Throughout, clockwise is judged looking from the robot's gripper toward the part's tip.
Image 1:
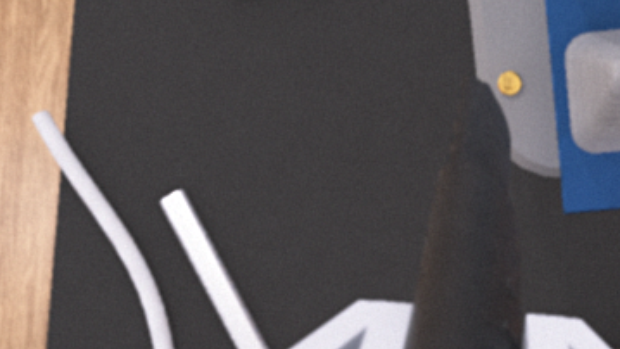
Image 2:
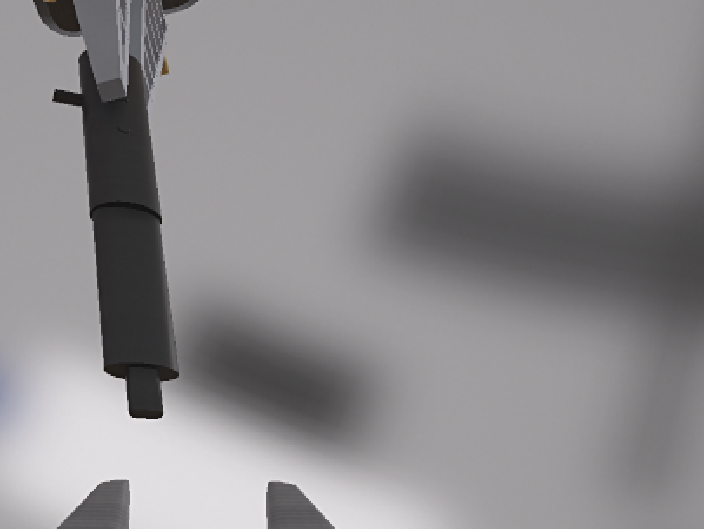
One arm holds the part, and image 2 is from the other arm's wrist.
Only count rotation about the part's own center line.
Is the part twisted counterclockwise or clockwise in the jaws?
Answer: counterclockwise
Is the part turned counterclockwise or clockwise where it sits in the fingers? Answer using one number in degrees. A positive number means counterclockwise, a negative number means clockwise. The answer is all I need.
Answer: 29
